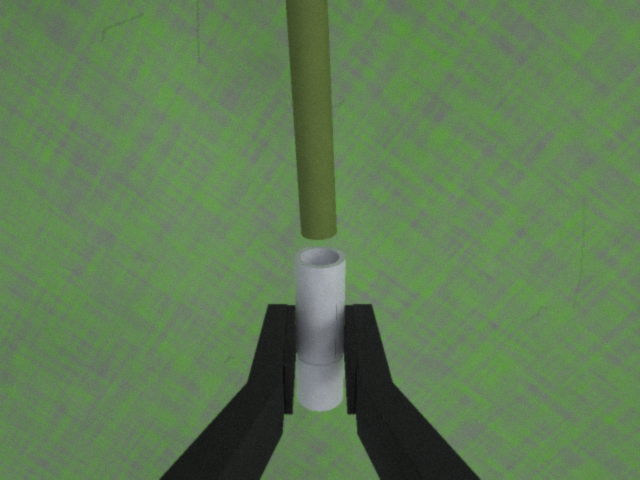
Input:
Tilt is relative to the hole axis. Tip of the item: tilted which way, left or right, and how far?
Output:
3° to the right

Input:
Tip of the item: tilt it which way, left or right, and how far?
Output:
3° to the left

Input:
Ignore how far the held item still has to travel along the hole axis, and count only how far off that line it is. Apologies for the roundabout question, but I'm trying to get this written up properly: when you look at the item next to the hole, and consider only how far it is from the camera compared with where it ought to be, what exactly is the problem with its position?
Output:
It's too far from the camera

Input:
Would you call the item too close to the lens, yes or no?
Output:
No
